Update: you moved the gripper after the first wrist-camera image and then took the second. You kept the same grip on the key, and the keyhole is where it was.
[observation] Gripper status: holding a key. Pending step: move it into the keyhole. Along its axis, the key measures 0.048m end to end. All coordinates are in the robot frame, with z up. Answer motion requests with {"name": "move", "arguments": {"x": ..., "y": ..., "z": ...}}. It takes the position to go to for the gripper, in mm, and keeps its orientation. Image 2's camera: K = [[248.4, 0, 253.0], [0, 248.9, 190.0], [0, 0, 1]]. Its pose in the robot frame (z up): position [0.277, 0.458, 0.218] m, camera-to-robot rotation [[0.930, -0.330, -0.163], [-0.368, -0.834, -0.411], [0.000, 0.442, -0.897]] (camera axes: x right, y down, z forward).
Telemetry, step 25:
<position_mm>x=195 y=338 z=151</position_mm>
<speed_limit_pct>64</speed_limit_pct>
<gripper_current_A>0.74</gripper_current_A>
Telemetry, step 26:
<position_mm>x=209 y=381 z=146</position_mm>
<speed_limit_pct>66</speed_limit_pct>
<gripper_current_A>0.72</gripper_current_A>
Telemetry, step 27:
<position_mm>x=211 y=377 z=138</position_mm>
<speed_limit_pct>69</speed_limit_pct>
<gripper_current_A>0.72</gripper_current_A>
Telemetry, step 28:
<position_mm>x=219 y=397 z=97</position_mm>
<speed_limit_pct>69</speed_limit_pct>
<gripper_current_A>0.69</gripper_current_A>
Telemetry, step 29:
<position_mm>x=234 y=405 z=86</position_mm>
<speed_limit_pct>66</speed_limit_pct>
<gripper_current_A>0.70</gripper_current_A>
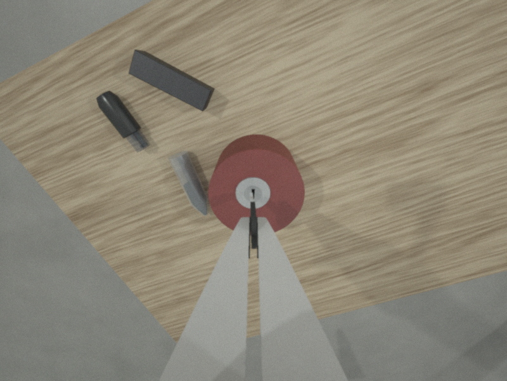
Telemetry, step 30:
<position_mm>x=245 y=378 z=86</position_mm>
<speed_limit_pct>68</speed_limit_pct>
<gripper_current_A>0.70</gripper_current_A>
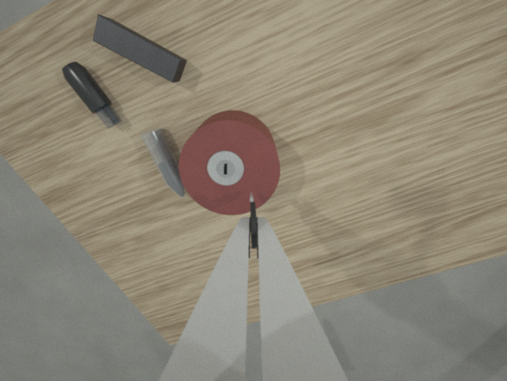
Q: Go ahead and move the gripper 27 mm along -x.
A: {"name": "move", "arguments": {"x": 218, "y": 378, "z": 86}}

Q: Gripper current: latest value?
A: 0.70 A
